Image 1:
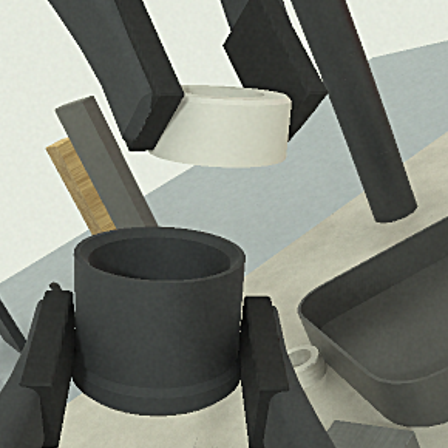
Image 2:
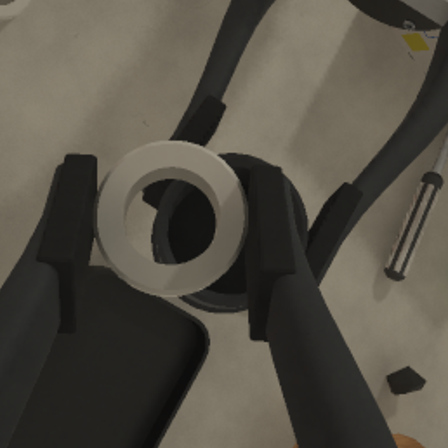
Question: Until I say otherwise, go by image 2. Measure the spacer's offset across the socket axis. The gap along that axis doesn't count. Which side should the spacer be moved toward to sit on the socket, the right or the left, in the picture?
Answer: right

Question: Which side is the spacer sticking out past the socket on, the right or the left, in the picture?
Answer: left

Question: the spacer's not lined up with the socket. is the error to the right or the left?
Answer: to the left

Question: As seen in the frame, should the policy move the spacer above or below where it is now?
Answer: Above
